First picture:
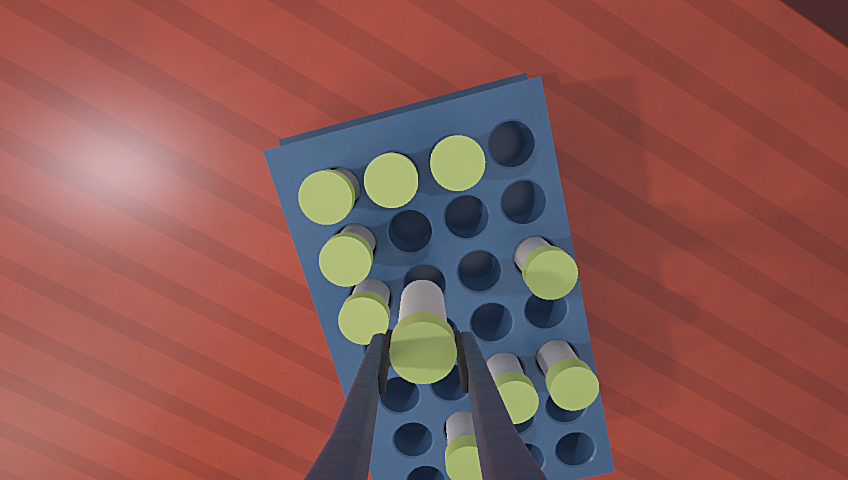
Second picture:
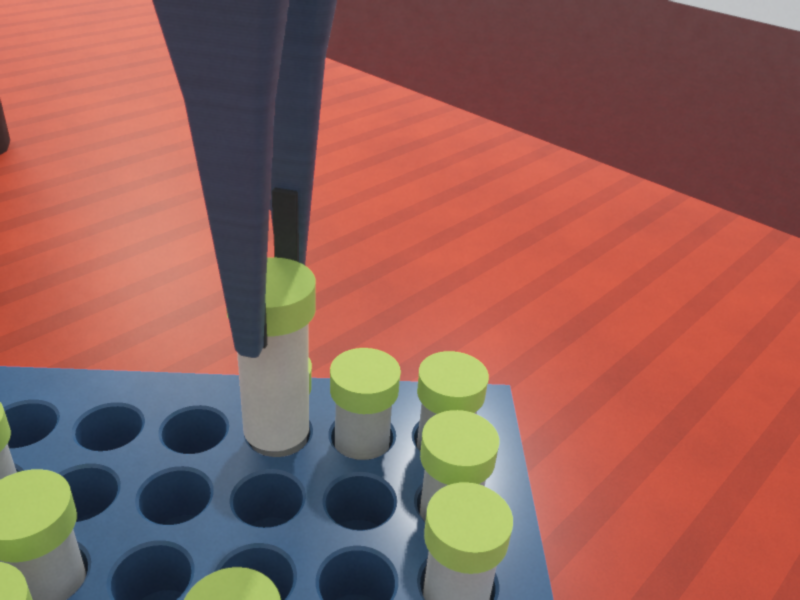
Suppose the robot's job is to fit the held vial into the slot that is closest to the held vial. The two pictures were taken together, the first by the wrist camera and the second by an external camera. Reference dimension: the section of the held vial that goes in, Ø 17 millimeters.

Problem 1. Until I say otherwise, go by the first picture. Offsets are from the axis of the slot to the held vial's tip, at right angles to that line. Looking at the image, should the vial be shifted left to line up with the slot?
No

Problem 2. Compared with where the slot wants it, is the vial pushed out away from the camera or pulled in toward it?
Pulled in

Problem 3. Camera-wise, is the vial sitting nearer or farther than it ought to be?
nearer

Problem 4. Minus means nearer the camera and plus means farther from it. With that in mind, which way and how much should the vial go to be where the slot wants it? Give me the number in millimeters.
+3.0 mm
